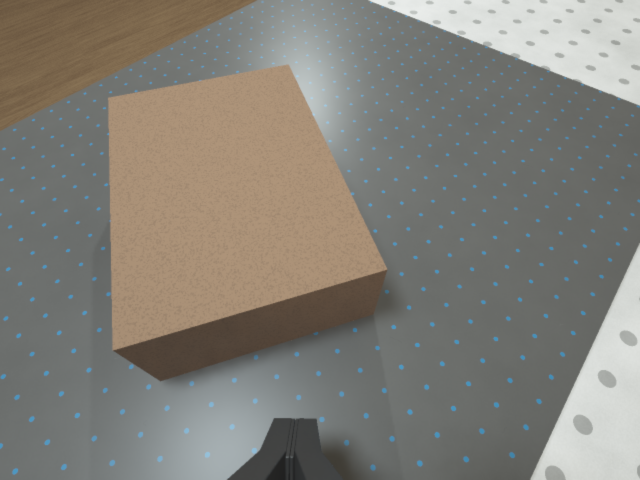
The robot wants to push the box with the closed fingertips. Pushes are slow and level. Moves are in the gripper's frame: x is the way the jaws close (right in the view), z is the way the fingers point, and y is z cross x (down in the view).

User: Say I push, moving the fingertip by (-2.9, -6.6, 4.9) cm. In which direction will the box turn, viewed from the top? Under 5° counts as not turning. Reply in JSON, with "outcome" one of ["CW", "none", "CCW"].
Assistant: {"outcome": "none"}

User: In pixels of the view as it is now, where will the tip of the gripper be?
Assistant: (245, 255)

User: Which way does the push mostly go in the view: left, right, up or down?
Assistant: up

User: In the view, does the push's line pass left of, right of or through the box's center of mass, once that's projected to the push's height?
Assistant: Through it
